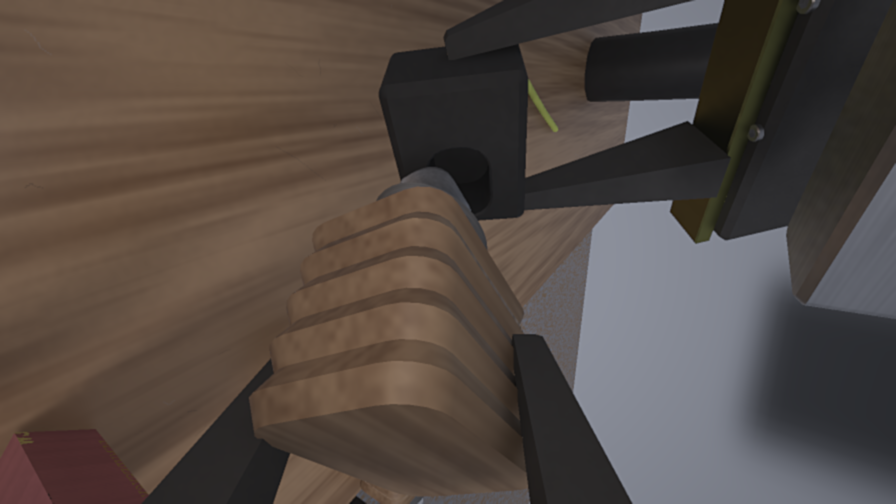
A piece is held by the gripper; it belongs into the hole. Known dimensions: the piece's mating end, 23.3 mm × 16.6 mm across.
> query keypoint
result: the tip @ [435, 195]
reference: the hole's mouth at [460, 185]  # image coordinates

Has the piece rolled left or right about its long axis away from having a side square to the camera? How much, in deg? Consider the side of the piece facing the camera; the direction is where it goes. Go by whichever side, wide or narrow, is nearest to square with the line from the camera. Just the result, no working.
left, 32°

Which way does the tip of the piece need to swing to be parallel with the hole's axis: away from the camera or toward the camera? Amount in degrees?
0°

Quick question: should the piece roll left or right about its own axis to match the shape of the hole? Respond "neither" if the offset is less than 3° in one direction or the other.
right

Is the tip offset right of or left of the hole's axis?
left

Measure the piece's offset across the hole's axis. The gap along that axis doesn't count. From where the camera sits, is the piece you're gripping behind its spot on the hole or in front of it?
Behind

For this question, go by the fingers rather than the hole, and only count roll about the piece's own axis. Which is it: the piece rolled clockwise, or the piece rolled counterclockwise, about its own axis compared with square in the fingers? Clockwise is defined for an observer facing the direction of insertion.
counterclockwise
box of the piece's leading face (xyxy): [405, 167, 465, 220]
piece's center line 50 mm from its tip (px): [423, 358]
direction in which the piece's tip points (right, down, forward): [0.03, -0.73, 0.68]
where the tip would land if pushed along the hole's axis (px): [436, 188]
